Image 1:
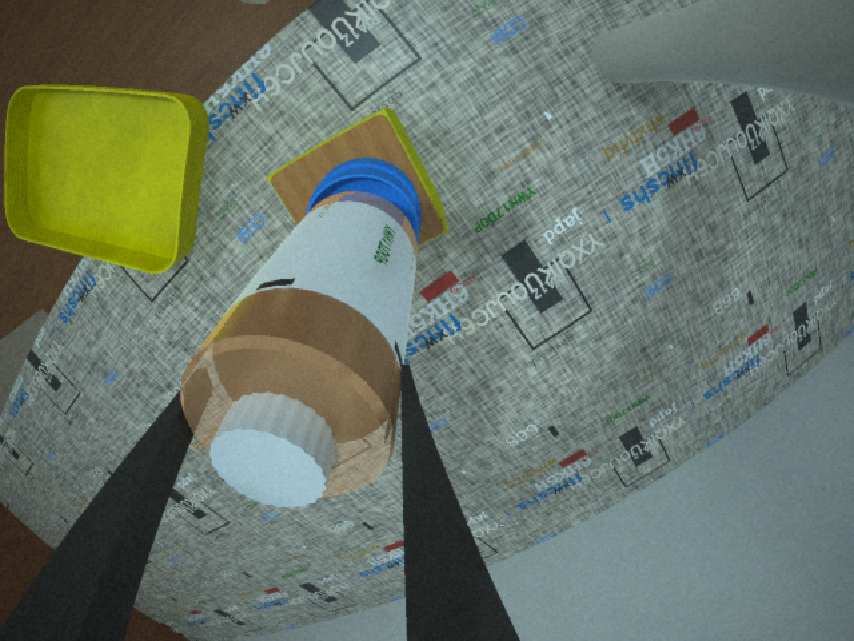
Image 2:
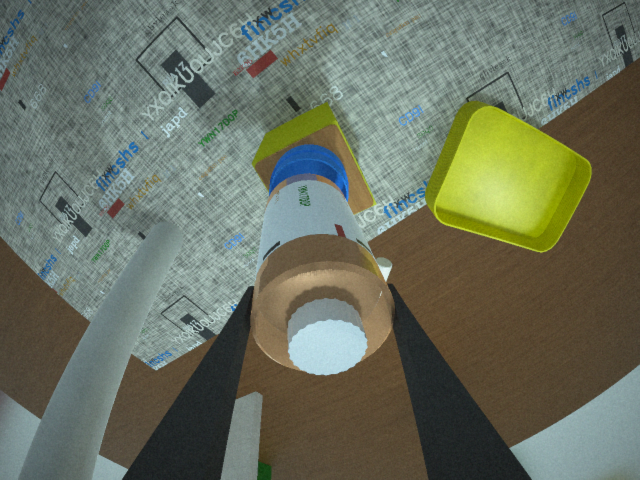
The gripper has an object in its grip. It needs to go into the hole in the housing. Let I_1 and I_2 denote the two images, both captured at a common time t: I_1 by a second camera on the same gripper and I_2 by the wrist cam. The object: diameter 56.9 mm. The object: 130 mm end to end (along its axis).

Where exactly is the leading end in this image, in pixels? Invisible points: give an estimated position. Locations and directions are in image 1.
(357, 248)
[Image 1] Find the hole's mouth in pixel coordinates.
(360, 231)
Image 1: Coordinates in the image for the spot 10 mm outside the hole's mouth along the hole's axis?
(359, 237)
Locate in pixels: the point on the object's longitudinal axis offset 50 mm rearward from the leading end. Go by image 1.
(334, 300)
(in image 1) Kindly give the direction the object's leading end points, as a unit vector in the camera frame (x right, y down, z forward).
[0.03, -0.52, 0.85]
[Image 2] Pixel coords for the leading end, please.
(306, 212)
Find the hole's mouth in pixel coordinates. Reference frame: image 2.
(308, 196)
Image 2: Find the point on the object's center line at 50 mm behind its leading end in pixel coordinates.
(311, 245)
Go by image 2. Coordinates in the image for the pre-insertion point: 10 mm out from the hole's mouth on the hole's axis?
(308, 201)
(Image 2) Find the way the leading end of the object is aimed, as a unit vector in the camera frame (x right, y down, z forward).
[-0.09, -0.44, 0.89]
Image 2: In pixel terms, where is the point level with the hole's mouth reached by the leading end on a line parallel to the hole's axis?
(307, 197)
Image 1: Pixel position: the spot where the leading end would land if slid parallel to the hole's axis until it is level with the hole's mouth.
(361, 229)
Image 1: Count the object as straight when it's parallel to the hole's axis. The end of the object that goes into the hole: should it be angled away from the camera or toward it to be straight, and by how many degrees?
Away from the camera, 3°
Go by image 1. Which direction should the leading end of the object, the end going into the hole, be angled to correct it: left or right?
left
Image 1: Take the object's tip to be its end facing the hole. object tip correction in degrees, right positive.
-4
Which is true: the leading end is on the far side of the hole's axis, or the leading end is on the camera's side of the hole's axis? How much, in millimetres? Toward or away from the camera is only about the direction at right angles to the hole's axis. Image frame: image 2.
far side, 1 mm
